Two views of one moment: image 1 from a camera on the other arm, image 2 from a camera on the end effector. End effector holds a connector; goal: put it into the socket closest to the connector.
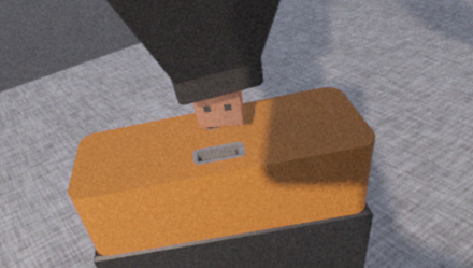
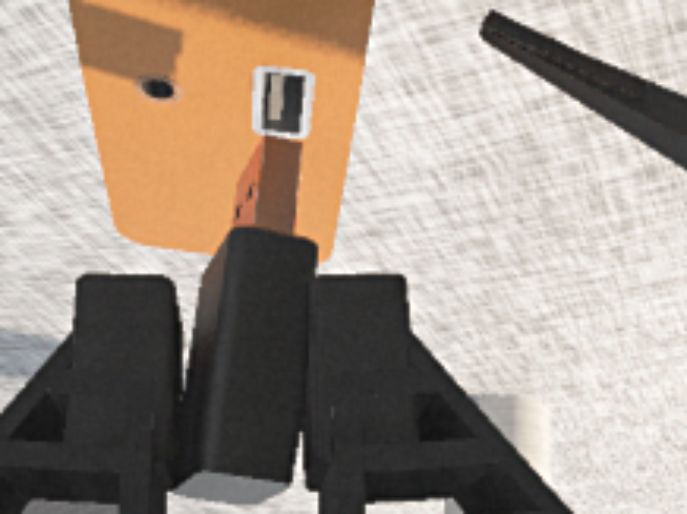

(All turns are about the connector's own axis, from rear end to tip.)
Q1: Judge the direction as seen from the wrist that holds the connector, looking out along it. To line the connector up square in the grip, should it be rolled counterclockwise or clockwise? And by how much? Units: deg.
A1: Counterclockwise, 14°
